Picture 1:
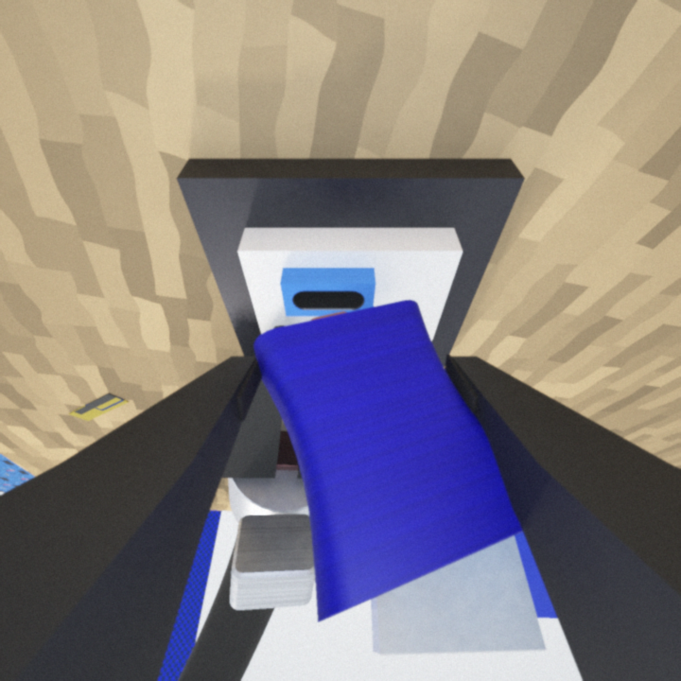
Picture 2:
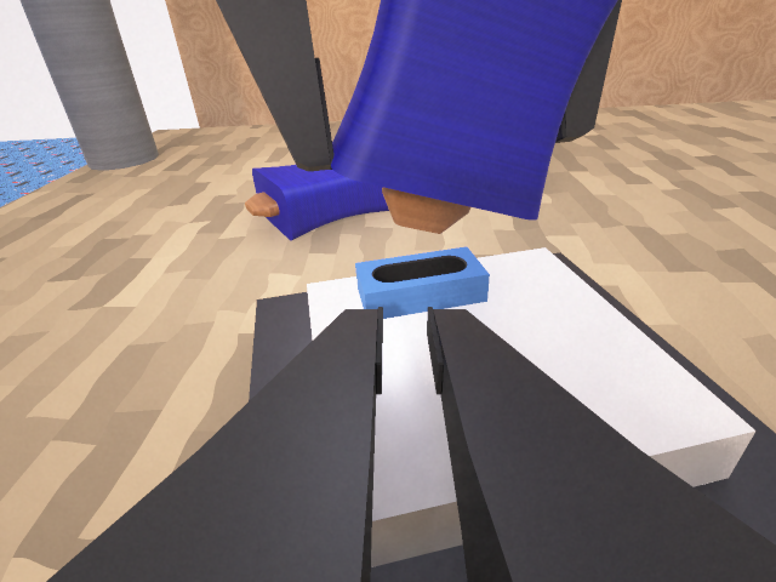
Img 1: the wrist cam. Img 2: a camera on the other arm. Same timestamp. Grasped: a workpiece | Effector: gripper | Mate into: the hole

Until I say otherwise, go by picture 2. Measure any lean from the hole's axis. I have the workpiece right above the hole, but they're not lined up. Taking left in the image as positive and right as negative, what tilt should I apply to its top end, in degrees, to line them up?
18°
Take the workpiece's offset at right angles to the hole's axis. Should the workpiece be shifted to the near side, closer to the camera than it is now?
Yes
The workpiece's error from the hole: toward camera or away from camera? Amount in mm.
Away from camera, 2.6 mm.
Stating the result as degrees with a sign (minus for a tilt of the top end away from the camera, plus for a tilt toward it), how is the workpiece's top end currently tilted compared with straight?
-6°
